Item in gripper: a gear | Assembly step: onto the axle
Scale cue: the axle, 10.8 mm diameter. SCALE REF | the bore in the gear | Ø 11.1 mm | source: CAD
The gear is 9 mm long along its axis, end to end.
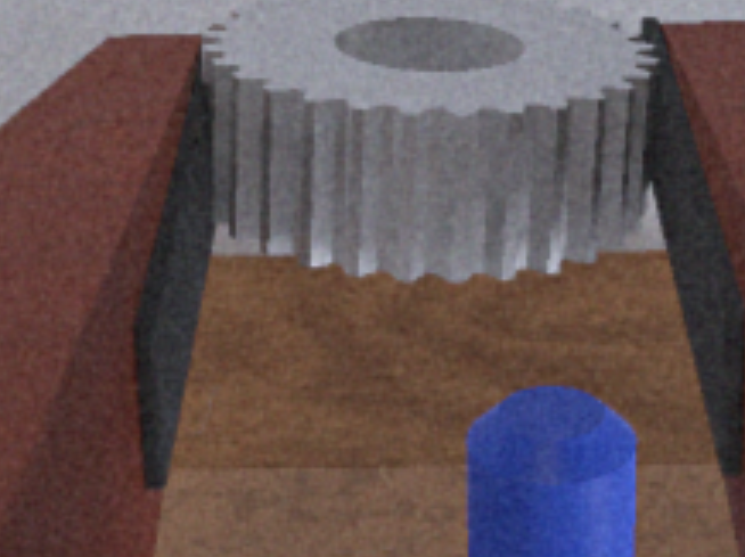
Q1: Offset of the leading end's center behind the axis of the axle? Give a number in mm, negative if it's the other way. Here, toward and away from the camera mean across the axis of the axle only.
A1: -4.1
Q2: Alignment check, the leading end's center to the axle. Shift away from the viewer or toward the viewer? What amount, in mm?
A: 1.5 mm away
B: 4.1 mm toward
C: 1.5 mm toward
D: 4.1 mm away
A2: D
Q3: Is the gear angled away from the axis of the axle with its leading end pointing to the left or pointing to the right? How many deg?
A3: left, 2.9 degrees
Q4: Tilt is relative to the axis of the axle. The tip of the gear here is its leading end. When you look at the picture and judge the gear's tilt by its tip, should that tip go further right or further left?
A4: The tip should go further right.
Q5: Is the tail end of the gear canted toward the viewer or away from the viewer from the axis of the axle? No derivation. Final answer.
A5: away
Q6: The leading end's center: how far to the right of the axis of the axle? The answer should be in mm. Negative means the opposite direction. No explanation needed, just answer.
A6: -7.8
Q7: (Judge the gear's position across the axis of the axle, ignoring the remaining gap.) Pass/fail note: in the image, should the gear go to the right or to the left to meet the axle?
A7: To the right
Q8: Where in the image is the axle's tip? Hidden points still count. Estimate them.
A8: (551, 412)
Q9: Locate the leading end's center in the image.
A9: (423, 197)
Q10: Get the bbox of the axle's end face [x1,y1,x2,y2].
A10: [498, 386, 605, 439]
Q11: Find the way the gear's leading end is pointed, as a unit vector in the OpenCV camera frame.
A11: [-0.04, 0.96, 0.29]
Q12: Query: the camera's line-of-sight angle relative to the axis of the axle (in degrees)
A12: 60.5 degrees
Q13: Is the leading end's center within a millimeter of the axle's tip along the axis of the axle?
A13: no
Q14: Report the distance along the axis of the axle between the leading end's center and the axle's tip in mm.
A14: 16.8 mm
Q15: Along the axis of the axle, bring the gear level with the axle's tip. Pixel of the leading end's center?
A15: (426, 445)
